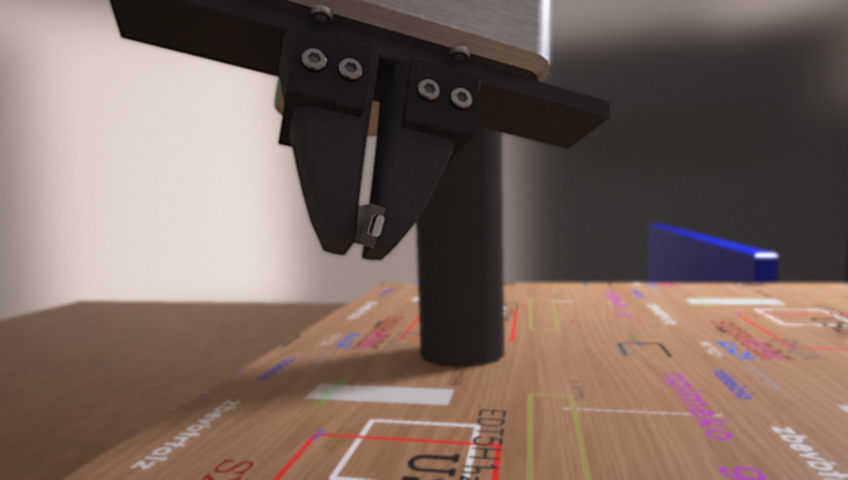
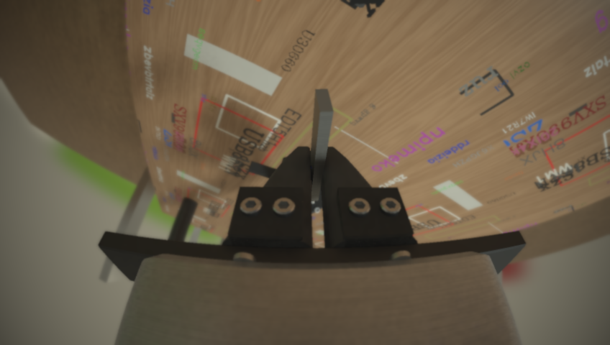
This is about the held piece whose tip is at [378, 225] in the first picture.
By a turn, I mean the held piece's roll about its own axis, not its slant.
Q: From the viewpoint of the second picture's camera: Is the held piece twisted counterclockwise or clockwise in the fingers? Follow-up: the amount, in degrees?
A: Counterclockwise, 6°
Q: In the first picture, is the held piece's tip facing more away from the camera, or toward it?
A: Toward
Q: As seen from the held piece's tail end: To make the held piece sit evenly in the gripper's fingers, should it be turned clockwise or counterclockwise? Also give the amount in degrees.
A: Clockwise, 6°
